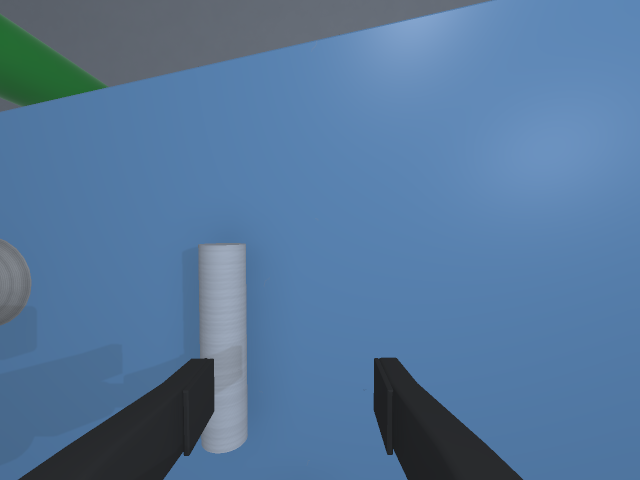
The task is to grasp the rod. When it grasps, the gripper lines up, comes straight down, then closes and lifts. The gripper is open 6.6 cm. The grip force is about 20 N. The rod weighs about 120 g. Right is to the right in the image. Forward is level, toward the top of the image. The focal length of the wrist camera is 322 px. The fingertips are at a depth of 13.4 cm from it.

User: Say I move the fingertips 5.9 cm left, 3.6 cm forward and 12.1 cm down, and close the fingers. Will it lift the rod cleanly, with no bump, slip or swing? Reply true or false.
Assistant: true

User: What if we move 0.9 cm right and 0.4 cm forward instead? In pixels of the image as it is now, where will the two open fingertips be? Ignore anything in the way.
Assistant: (235, 374) and (394, 374)

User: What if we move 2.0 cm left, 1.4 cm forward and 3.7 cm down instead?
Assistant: (198, 325) and (323, 324)

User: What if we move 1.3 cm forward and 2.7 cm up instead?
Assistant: (187, 387) and (388, 386)

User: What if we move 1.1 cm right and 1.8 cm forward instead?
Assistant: (241, 341) and (401, 340)
